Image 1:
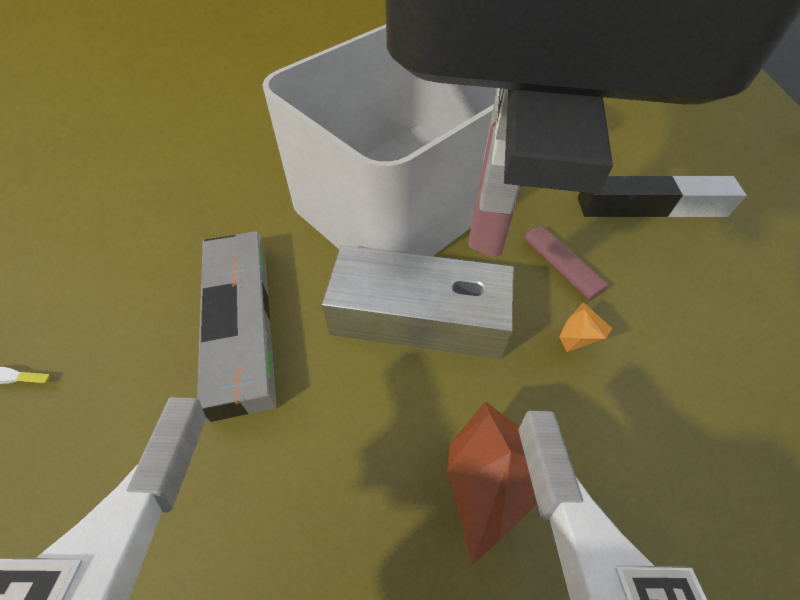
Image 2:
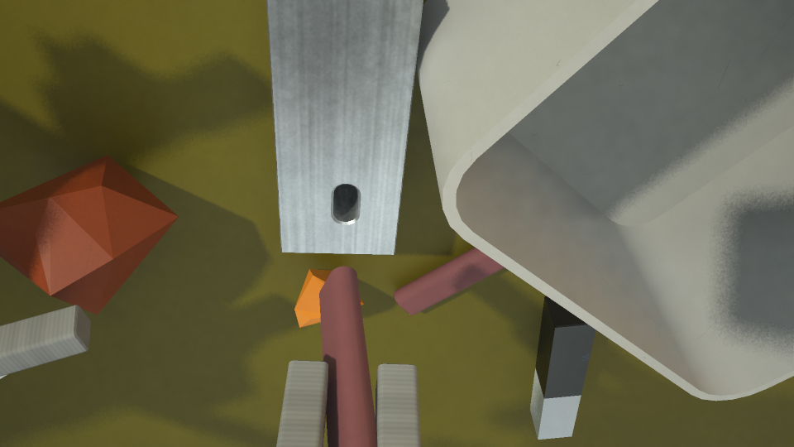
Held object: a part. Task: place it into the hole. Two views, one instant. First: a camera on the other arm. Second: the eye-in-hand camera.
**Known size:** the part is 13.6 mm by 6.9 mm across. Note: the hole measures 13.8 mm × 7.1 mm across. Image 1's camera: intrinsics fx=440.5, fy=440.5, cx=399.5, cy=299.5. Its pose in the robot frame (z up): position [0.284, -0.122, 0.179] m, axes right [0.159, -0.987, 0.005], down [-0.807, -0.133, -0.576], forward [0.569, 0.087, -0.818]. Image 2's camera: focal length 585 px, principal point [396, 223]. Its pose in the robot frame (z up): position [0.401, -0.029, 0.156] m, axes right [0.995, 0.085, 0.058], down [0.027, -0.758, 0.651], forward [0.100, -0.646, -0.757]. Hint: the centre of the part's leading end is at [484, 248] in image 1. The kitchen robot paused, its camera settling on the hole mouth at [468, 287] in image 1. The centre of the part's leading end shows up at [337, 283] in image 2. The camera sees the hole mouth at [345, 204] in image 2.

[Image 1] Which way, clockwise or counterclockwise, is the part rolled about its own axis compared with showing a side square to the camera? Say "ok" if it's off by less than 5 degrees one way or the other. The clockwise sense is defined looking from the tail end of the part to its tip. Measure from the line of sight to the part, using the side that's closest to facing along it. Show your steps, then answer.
Across its tip, its midline runs from [470, 242] to [500, 254]
Square to the camera, that would run from [468, 244] to [501, 251]
So it's rolled about 15° clockwise
Answer: clockwise

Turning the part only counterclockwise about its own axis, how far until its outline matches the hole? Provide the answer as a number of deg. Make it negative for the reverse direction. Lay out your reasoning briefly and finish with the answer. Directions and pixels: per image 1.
Across its tip, its midline runs from [470, 242] to [500, 254]
Matched to the hole, that would run from [468, 246] to [501, 250]
So it's rolled about 22° clockwise
Answer: 22

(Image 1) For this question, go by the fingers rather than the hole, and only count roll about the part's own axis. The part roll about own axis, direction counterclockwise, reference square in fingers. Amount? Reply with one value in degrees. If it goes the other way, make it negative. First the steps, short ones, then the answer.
Across its tip, its midline runs from [470, 242] to [500, 254]
Square in the fingers, that would run from [468, 246] to [501, 250]
So it's rolled about 22° clockwise
Answer: -22

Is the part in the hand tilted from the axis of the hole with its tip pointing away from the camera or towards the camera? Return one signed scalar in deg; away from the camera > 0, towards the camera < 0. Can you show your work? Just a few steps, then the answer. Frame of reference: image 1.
If it were straight, the part would be seen about 43° from end-on
It's seen about 48° from end-on
Its tail end leans 48 - 43 = 5° away from the camera, so its tip points towards the camera
Answer: -5

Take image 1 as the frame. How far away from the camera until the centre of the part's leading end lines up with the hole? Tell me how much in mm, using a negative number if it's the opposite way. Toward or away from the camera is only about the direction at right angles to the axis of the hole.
1.3

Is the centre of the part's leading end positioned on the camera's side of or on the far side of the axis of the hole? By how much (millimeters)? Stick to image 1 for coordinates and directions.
1.3 mm to the camera's side
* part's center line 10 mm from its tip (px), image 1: [489, 228]
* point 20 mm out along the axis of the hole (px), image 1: [474, 257]
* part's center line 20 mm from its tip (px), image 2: [343, 348]
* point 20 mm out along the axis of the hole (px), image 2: [345, 253]
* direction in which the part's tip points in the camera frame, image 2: [-0.14, -0.66, 0.74]
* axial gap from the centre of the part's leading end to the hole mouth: 28.0 mm
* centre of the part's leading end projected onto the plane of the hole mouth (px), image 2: [339, 212]
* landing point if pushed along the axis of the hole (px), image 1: [474, 291]

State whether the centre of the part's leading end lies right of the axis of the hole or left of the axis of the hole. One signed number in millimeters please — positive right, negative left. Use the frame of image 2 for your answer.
-1.7

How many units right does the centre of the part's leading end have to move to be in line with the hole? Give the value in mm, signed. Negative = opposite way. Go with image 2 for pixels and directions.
1.7
